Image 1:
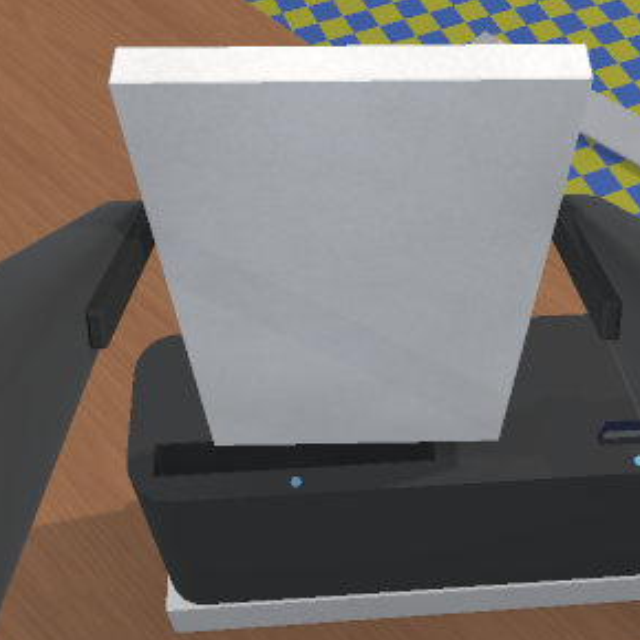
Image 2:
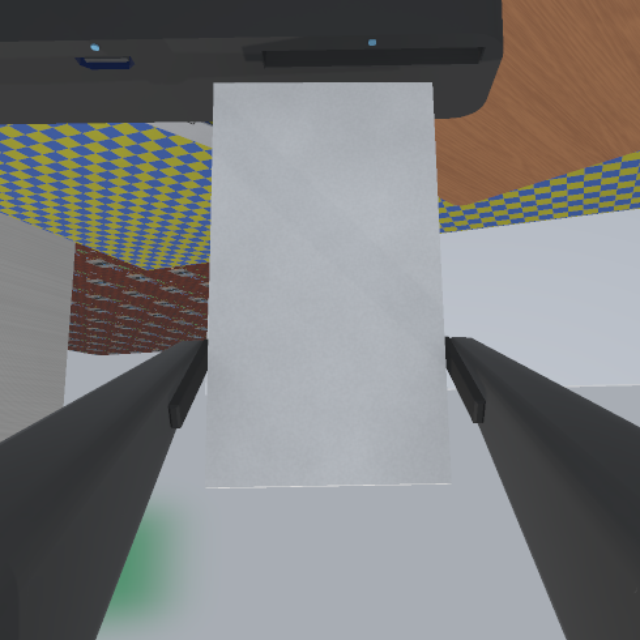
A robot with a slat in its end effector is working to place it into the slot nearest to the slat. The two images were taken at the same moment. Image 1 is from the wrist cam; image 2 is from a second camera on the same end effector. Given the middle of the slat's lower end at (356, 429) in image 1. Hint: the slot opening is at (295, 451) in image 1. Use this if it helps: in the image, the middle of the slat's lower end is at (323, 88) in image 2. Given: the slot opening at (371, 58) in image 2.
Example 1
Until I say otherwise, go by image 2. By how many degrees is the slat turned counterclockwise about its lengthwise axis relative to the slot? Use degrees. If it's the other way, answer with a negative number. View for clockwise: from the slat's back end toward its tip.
-3.0

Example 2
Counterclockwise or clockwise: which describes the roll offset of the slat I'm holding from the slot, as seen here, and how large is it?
Clockwise, 3.0°.

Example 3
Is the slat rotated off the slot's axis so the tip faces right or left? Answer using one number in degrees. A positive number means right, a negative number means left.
-1.3

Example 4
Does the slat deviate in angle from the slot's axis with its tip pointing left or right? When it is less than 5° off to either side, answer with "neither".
neither

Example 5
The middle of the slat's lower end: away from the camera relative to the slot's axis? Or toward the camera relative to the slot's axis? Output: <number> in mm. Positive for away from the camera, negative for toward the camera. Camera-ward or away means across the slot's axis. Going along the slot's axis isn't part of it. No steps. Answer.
0.3

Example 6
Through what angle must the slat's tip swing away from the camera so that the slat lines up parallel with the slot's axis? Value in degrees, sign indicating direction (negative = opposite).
-1.4

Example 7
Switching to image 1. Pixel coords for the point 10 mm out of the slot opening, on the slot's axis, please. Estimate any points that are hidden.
(293, 429)

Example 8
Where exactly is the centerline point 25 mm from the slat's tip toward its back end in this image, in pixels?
(355, 368)

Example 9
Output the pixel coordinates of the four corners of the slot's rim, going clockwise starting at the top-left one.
(155, 444), (430, 428), (434, 458), (153, 475)

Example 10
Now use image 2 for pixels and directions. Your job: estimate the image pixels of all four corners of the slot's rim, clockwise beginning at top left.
(261, 52), (483, 48), (478, 65), (265, 68)

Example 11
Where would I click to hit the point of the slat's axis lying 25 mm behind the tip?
(324, 180)

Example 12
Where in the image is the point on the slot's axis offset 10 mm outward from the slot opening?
(371, 94)

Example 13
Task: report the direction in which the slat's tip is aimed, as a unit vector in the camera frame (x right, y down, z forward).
[-0.02, -0.99, 0.17]

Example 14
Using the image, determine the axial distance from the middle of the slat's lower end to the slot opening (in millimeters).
8.1

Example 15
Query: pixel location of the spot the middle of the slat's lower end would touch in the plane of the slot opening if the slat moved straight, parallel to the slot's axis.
(323, 59)

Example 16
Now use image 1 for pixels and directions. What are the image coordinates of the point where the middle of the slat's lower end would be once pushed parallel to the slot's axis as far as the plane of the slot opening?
(356, 447)
